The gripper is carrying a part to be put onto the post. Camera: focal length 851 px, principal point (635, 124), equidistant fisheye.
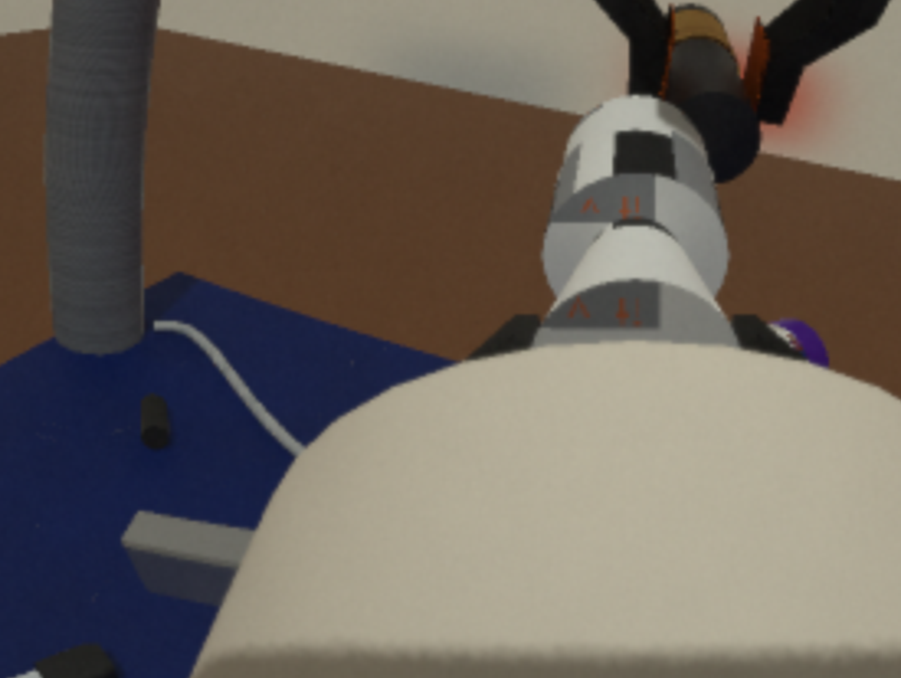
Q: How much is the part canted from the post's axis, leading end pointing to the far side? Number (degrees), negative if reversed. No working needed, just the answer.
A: -1.7
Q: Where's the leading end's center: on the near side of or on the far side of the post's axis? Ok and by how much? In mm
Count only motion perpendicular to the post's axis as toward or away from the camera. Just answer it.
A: far side, 2.9 mm
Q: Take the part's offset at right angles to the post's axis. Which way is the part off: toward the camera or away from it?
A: Away from the camera, 2.9 mm.
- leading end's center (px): (635, 162)
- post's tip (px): (712, 139)
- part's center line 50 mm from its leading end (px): (635, 272)
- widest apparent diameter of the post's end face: 98 px
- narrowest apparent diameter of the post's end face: 92 px
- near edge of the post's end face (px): (709, 92)
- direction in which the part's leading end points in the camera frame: [0.00, -0.34, 0.94]
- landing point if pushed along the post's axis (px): (635, 158)
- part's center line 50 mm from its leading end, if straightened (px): (632, 265)
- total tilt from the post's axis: 1.7 deg
